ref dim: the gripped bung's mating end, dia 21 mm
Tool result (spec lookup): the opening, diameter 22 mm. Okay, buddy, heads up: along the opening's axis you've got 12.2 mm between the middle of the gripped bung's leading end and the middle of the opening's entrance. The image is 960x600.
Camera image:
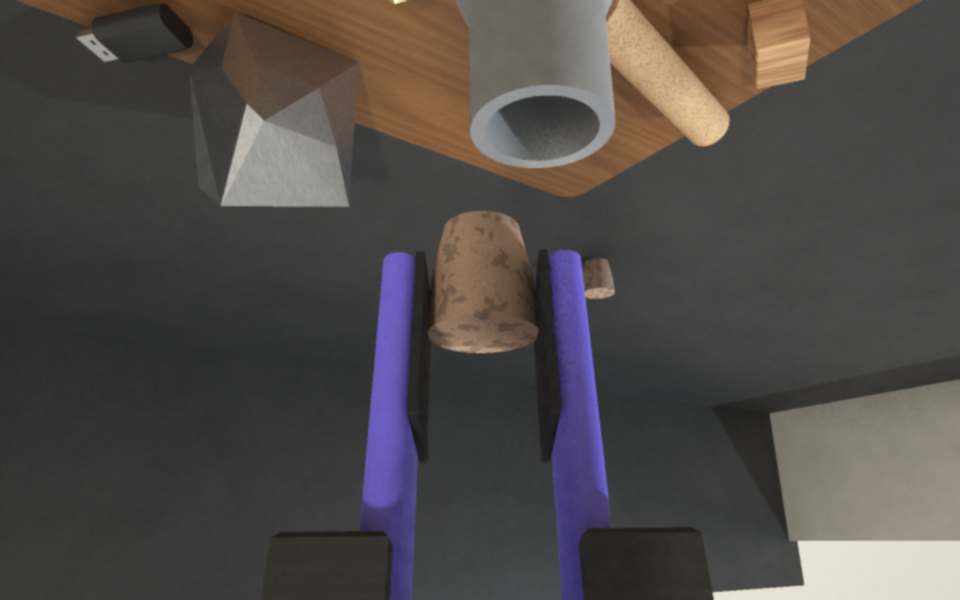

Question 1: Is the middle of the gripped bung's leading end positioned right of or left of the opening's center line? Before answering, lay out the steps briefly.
Leading end at (481, 230), opening at (542, 130)
Gap along the axis ≈ 12.2 mm
Pushed straight in, it lands at (480, 179)
Its miss has a component of 62.6 px left
Scale that way ≈ 4.87 px/mm
Offset = 62.6 / 4.87 = 12.9 mm
Final answer: Left

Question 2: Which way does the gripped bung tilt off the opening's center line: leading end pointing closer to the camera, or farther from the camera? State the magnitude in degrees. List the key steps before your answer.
If it were straight, the gripped bung would be seen about 65° from end-on
It's seen about 61° from end-on
Its tail end leans 65 - 61 = 4° closer to the camera, so its leading end points farther from the camera
Final answer: 4° farther

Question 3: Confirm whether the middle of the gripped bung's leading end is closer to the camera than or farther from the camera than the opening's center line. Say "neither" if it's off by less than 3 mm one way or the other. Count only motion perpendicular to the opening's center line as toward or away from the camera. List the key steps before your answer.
Leading end at (481, 230), opening at (542, 130)
Gap along the axis ≈ 12.2 mm
Pushed straight in, it lands at (480, 179)
Its miss has a component of 45.9 px farther from the camera
Scale that way ≈ 2.6 px/mm
Offset = 45.9 / 2.6 = 17.7 mm
Final answer: Farther
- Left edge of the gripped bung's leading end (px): (444, 231)
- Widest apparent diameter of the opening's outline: 114 px
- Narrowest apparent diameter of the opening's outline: 65 px
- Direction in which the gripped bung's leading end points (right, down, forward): [-0.01, -0.92, 0.39]
